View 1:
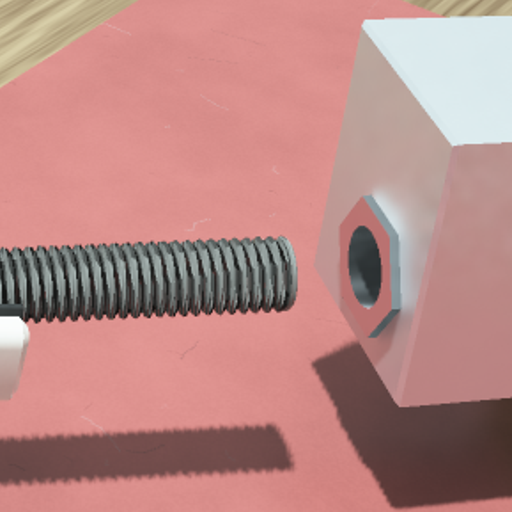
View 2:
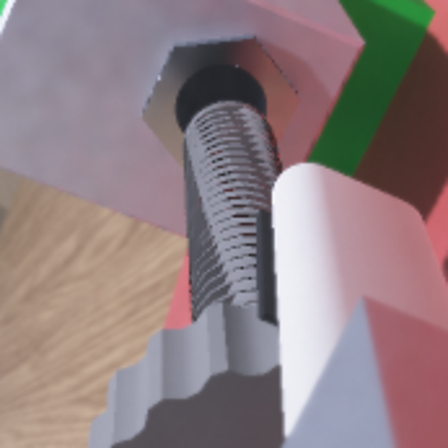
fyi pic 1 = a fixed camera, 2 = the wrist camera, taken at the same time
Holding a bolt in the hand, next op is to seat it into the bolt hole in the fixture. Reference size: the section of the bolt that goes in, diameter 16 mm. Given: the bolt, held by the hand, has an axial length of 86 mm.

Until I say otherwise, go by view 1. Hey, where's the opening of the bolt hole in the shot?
(364,266)

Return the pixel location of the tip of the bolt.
(286,273)

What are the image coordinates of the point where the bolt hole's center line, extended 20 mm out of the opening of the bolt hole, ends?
(276,272)

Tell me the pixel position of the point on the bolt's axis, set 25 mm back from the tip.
(171,278)

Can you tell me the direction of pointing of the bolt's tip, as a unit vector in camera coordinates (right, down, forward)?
[0.97, -0.01, 0.24]

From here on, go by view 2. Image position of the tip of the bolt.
(229,141)

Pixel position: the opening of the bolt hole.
(221,108)

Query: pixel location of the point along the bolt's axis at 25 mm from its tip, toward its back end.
(238,214)

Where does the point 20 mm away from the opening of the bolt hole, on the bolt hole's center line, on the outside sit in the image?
(228,150)

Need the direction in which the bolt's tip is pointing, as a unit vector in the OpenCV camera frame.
[-0.07, -0.31, 0.95]

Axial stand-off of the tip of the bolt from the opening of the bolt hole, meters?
0.0180 m

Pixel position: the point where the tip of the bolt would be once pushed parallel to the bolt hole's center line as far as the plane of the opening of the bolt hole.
(222,104)

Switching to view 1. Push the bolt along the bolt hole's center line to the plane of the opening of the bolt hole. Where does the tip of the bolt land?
(366,268)

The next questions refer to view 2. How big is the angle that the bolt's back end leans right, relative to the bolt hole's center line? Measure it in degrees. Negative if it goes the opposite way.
-1.0

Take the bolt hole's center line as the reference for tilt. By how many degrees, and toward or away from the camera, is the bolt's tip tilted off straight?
3.3 degrees, toward the camera.

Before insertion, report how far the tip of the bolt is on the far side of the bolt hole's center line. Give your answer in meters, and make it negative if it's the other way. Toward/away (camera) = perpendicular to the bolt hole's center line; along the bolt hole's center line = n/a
-0.0007
